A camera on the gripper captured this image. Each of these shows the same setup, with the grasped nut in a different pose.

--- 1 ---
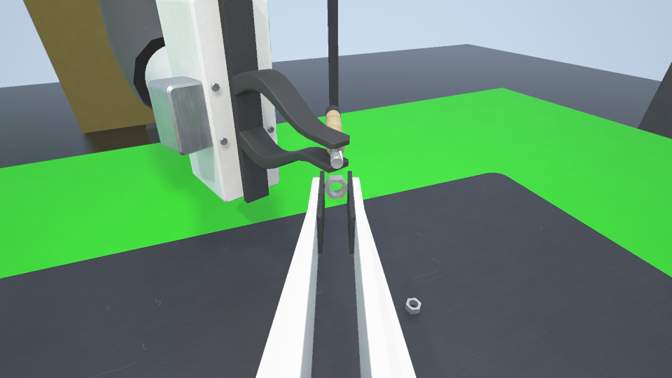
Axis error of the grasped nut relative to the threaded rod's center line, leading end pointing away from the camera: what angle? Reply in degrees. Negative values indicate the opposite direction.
2
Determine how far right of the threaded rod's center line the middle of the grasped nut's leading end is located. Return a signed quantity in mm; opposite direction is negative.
-1
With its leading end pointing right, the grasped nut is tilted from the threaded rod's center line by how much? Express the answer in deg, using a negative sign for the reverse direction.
-2
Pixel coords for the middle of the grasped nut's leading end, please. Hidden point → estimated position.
[335, 184]
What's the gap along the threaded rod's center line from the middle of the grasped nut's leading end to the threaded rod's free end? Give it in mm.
1 mm

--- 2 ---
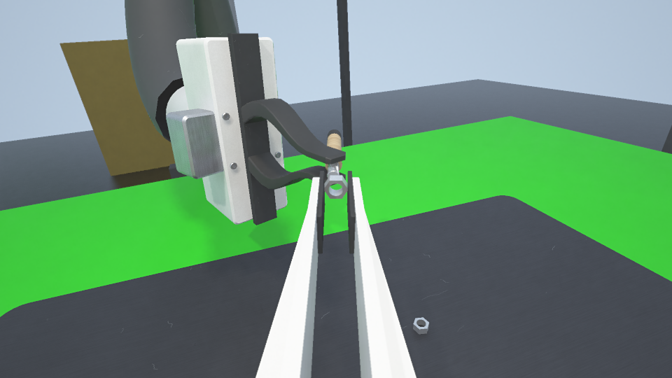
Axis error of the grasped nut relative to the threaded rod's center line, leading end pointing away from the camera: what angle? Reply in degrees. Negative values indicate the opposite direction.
-8
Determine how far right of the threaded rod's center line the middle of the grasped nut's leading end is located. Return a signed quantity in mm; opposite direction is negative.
1
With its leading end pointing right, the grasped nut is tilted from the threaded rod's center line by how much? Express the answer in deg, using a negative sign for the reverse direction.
1
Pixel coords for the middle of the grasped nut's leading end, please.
[336, 183]
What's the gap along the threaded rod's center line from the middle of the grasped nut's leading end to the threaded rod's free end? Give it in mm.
8 mm
